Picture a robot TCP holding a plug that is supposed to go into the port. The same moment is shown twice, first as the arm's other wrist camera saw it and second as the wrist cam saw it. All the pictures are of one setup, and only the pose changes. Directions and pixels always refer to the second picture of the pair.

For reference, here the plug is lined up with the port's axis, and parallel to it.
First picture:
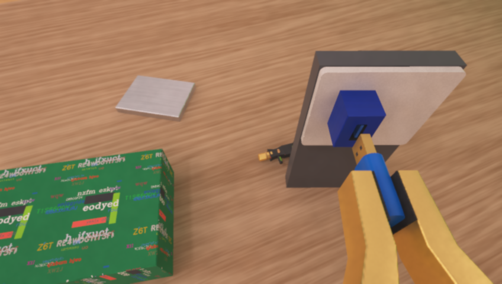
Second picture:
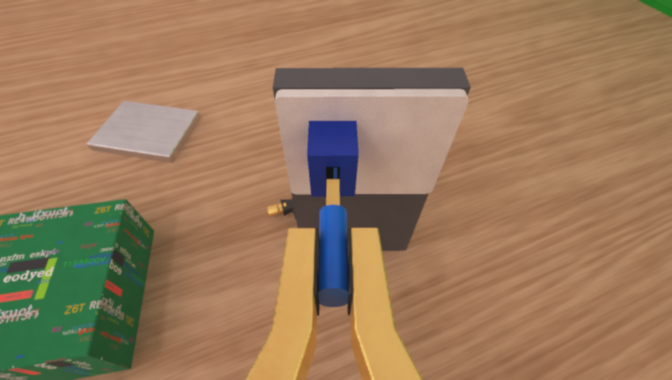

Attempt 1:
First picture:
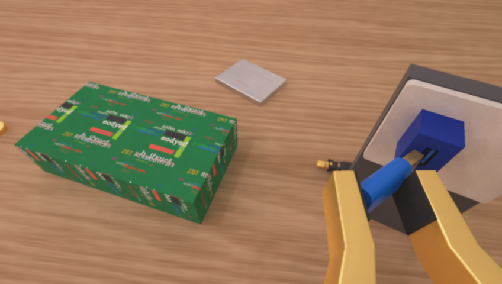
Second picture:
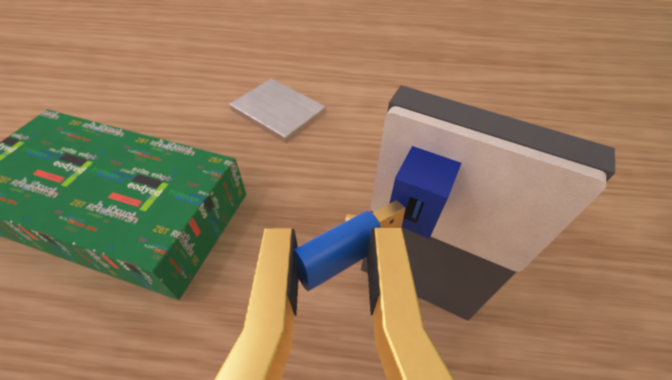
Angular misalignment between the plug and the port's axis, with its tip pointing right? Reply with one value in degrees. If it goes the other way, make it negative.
29
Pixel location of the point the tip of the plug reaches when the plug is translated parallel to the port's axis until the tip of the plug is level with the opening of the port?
[401, 209]
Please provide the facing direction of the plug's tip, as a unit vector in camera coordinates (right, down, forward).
[0.82, -0.39, 0.41]
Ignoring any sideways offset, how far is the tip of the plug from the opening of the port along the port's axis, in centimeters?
0.3 cm
